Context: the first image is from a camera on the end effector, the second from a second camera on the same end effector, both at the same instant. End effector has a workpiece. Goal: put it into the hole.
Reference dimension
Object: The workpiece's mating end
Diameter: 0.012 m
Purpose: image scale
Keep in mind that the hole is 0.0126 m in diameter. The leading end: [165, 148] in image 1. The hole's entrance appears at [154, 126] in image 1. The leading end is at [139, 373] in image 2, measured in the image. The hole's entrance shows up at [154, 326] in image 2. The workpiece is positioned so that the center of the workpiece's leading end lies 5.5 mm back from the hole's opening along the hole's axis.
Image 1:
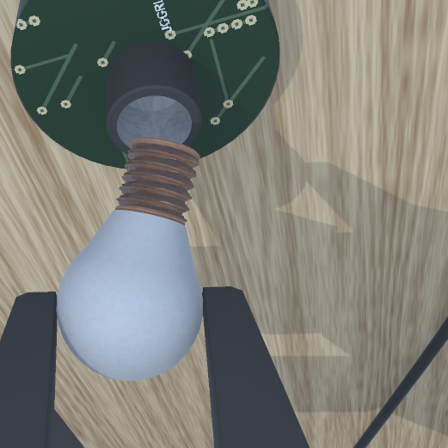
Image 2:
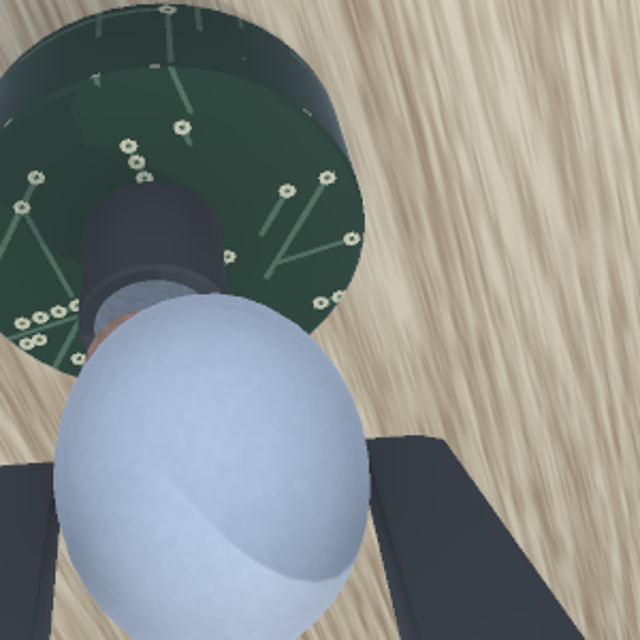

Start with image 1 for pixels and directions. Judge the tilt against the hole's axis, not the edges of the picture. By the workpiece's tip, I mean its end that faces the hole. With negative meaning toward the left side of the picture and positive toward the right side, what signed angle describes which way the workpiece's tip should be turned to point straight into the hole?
-16°
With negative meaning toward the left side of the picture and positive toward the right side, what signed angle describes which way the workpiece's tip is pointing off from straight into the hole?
+16°
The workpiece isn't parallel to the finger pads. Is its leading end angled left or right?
Right
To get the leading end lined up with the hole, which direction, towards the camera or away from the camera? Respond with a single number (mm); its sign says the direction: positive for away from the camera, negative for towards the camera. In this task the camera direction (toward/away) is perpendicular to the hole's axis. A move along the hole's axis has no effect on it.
0
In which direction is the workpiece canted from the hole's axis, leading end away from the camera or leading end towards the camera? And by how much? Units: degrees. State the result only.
Towards, 34°
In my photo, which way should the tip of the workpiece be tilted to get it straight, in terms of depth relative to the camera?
Away from the camera
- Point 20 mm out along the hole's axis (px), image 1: [159, 213]
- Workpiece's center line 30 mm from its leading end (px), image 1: [124, 330]
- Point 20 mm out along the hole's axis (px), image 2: [159, 516]
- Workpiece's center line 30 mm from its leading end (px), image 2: [226, 483]
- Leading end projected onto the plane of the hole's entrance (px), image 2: [139, 327]
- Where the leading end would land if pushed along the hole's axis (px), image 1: [163, 126]
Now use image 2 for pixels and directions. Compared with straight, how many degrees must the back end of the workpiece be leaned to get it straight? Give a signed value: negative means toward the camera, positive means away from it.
+35°
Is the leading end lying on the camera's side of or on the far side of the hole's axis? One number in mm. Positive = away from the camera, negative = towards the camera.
0
